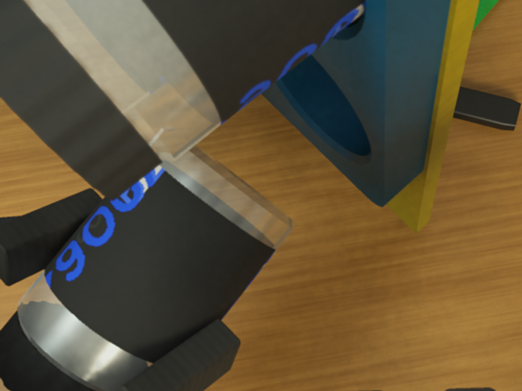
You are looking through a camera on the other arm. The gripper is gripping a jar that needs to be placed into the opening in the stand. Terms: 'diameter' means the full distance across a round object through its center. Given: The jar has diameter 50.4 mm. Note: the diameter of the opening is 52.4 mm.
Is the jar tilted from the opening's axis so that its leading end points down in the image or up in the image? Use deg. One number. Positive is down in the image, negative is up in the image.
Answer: -12
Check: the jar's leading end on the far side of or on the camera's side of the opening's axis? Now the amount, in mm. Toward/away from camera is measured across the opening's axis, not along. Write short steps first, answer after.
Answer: Leading end at (233,174), opening at (310,96)
Gap along the axis ≈ 34.3 mm
Pushed straight in, it lands at (315,106)
Its miss has a component of 3.0 px away from the camera
Scale that way ≈ 0.83 px/mm
Offset = 3.0 / 0.83 = 3.6 mm
Answer: 3.6 mm to the far side
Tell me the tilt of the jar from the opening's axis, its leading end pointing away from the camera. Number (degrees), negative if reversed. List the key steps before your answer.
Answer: If it were straight, the jar would be seen about 85° from end-on
It's seen about 91° from end-on
Its back end leans 91 - 85 = 6° away from the camera, so its leading end points towards the camera
Answer: -6
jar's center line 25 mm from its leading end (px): (182,237)
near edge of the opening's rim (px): (329,79)
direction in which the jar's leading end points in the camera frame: [0.61, -0.79, 0.09]
